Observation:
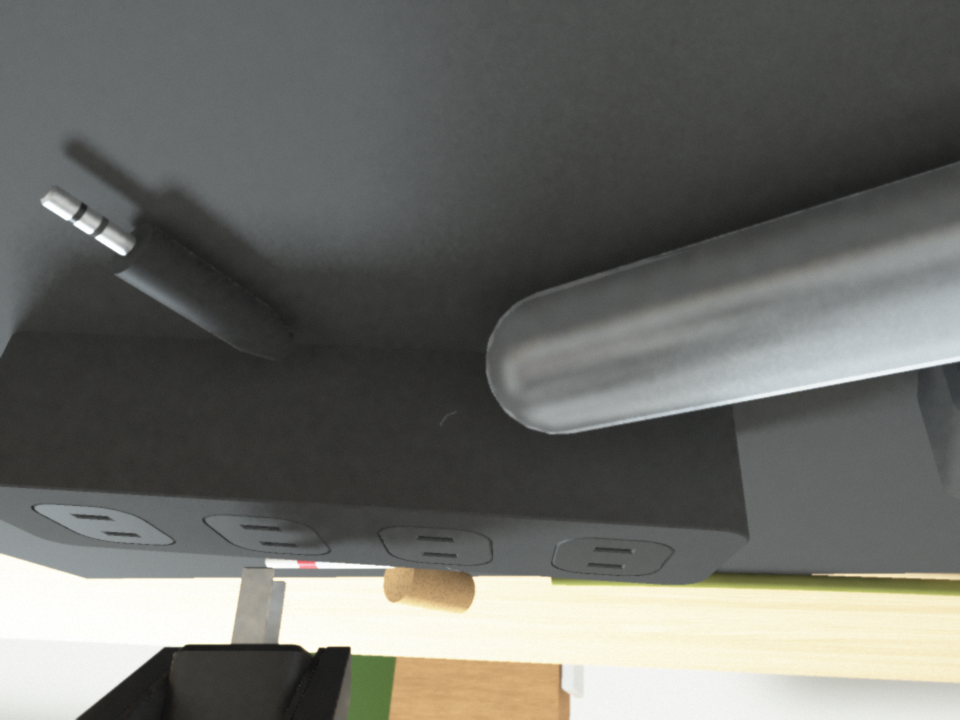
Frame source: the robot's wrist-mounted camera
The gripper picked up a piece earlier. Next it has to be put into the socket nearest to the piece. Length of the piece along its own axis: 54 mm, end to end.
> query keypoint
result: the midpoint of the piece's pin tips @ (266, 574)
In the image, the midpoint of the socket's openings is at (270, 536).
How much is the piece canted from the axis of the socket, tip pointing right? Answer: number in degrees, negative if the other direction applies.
-4
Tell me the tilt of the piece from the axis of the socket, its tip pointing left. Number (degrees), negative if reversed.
4
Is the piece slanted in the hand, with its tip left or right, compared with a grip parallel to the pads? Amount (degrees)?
0 degrees
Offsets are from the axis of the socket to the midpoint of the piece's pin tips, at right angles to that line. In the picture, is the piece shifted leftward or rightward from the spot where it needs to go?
It's shifted rightward.
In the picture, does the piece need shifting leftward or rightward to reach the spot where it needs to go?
It needs shifting leftward.
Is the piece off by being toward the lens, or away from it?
Away from the lens, 7.0 mm.
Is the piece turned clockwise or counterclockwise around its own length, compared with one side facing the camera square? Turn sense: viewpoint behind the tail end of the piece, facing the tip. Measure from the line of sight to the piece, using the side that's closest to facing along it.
Counterclockwise
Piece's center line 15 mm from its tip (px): (254, 648)
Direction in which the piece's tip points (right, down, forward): [-0.01, -0.86, 0.51]
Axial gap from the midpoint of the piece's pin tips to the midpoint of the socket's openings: 6.4 mm
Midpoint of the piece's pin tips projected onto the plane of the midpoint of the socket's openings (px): (272, 544)
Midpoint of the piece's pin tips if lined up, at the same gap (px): (263, 567)
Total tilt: 4 degrees
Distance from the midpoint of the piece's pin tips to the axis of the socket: 7.1 mm
